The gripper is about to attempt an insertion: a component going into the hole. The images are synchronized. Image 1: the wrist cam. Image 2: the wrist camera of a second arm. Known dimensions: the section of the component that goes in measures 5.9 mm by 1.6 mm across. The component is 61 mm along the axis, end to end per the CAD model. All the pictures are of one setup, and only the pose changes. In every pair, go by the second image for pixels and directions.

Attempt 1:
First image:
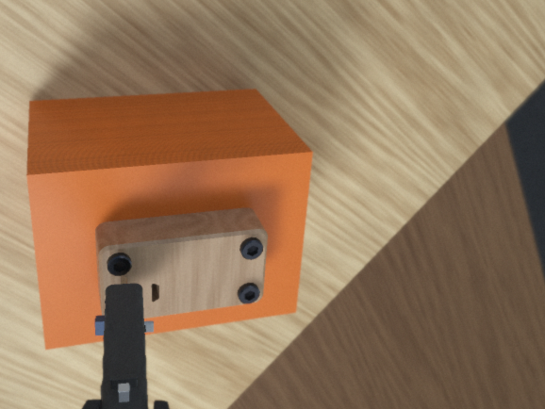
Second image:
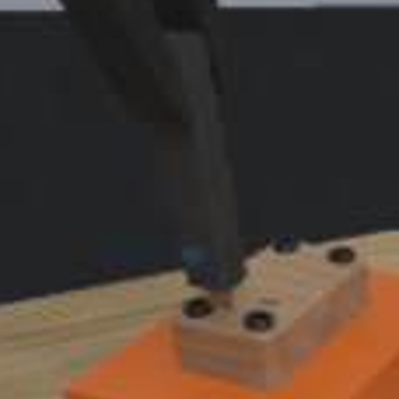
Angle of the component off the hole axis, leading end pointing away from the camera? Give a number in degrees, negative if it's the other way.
+5.5
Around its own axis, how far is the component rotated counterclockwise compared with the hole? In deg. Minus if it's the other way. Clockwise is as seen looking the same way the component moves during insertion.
0.0

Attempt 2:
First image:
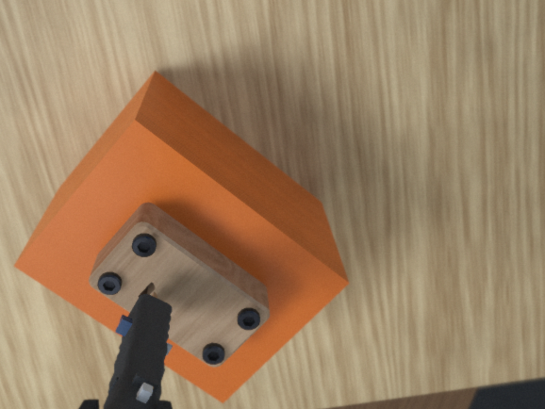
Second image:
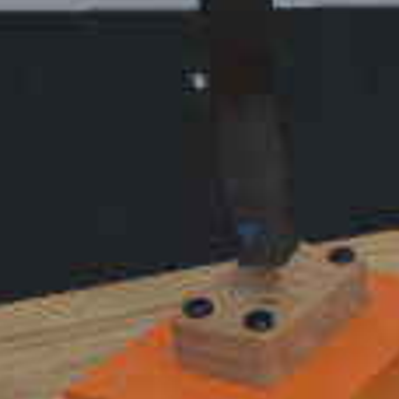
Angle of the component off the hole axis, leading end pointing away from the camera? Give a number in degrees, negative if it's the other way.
+0.4
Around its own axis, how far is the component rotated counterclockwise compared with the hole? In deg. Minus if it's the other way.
+11.0
